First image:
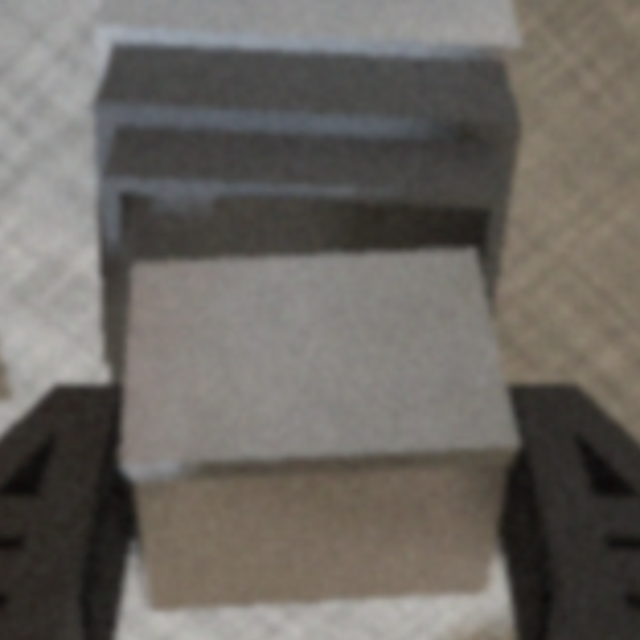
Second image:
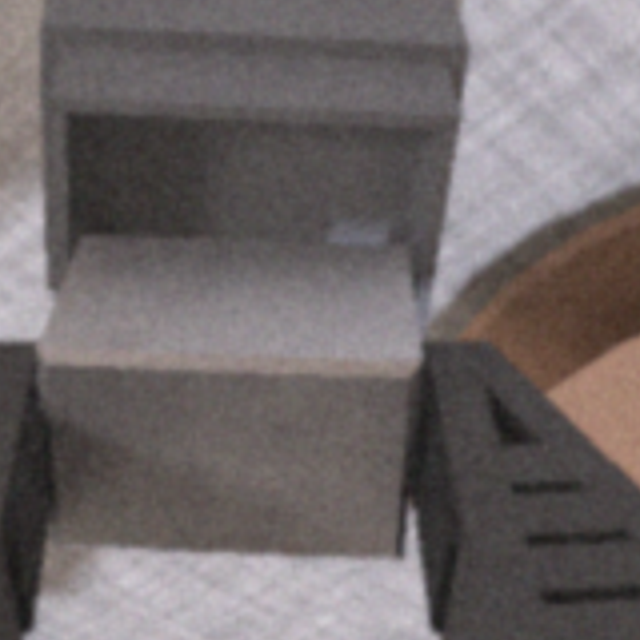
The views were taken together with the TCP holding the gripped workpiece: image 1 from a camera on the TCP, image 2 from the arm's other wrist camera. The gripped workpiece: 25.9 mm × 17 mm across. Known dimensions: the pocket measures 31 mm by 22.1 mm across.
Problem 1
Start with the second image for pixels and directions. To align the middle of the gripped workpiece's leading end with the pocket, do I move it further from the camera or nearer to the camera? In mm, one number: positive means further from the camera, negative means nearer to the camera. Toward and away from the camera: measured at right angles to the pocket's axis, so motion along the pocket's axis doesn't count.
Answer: -4.2

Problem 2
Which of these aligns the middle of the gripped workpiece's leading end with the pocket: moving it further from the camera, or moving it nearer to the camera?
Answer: Nearer

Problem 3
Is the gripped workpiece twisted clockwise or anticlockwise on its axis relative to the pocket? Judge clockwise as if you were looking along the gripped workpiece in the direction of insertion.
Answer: Anticlockwise

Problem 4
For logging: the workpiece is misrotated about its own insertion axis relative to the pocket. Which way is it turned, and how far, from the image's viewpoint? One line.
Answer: counterclockwise 3 degrees

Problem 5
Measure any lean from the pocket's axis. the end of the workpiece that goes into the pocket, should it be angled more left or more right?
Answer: left

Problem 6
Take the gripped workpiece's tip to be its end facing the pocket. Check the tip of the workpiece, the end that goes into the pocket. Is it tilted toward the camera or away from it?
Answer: Away from it

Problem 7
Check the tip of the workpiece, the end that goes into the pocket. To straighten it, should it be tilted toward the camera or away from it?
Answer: Toward the camera
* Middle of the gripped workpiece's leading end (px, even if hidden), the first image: [304, 325]
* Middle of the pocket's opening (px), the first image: [299, 308]
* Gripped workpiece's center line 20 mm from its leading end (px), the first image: [321, 537]
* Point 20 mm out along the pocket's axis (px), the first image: [297, 465]
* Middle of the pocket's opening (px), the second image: [248, 232]
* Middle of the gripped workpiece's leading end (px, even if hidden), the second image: [243, 329]
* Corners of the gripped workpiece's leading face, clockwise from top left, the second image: [94, 240], [395, 249], [384, 412], [101, 401]
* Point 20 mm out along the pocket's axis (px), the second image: [250, 384]
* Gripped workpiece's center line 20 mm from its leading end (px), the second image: [226, 463]
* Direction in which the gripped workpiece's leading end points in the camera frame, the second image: [0.06, -0.34, 0.94]
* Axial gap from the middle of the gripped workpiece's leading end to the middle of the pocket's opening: 8.2 mm
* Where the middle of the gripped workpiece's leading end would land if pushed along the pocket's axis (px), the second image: [242, 271]
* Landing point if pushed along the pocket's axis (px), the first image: [304, 268]
